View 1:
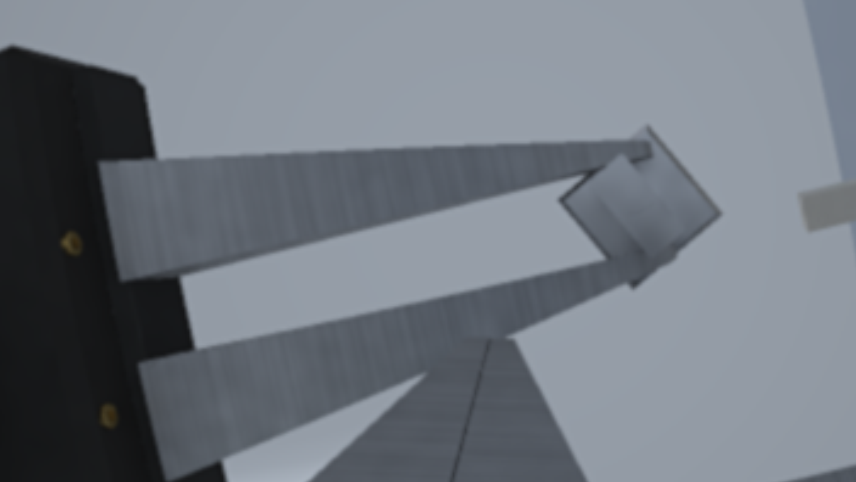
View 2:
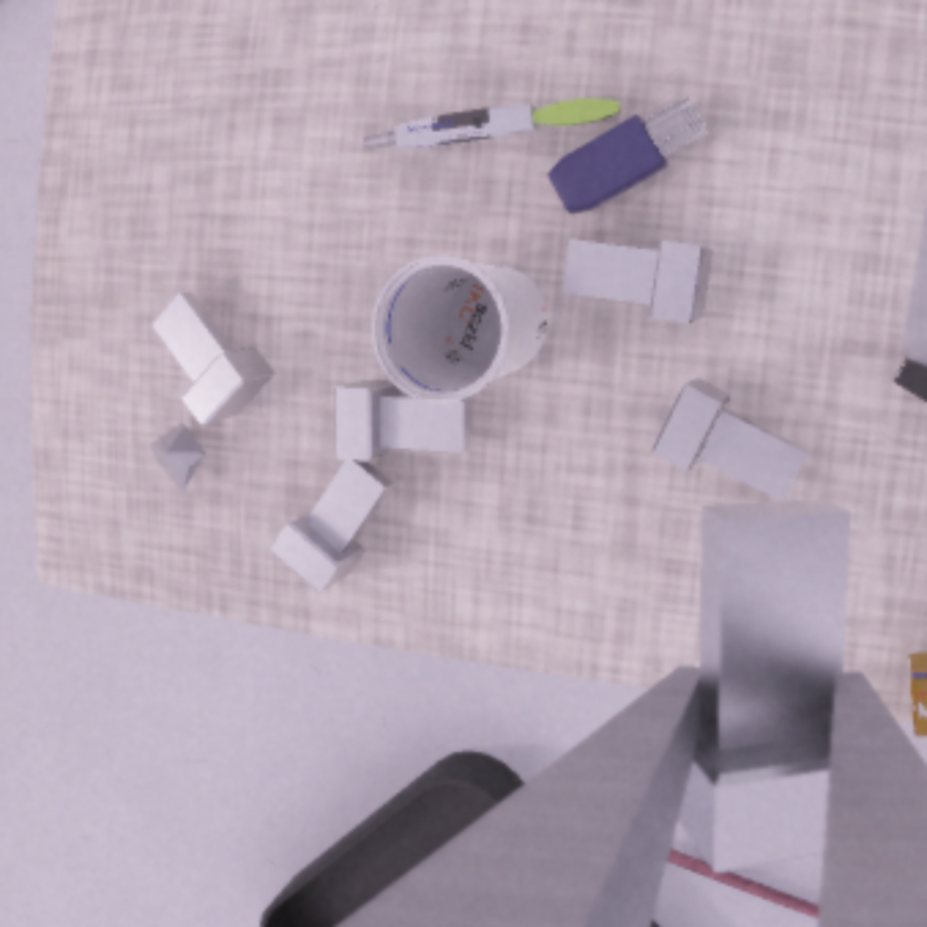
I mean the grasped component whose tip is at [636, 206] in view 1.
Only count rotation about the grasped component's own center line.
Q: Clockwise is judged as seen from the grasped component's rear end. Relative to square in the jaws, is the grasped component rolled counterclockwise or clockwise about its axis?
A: clockwise
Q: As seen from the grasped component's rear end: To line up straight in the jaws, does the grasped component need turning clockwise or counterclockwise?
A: counterclockwise
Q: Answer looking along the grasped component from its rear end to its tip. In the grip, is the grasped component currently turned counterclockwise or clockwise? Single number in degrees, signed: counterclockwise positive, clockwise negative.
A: -27
